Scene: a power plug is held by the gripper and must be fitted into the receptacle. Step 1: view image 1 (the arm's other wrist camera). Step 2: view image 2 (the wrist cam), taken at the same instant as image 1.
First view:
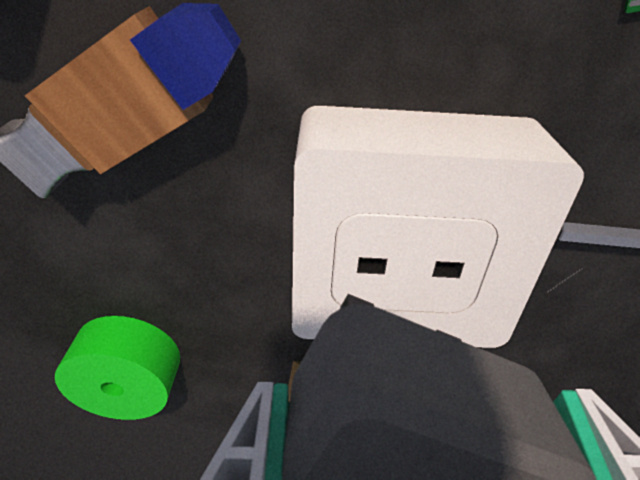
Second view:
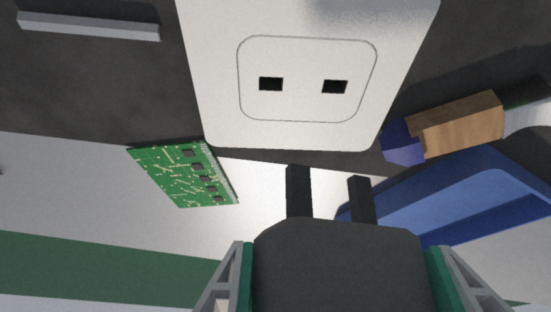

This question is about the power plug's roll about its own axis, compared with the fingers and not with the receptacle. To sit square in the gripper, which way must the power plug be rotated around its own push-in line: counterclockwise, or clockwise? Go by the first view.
It must be rotated counterclockwise, by 23 degrees.
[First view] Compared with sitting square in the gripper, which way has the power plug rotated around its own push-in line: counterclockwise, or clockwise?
It has rotated clockwise, by 23 degrees.
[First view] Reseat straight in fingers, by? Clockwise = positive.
-23°
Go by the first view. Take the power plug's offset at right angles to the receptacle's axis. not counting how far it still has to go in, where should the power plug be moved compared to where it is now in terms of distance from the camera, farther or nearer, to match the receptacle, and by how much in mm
farther, 11 mm
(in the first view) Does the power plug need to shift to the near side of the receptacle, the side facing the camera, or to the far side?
far
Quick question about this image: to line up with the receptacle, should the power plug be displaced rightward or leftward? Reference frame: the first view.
It should be displaced rightward.
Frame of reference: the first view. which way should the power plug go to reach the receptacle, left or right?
right
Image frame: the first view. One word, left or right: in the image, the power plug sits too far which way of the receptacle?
left
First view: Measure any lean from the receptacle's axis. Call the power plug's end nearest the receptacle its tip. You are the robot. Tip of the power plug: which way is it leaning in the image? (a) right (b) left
b
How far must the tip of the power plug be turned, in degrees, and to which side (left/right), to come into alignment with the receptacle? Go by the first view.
2 degrees, right
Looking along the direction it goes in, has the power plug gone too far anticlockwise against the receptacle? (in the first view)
No
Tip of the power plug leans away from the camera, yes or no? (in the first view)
Yes
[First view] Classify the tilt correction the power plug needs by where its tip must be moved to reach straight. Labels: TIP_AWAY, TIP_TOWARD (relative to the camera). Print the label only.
TIP_TOWARD
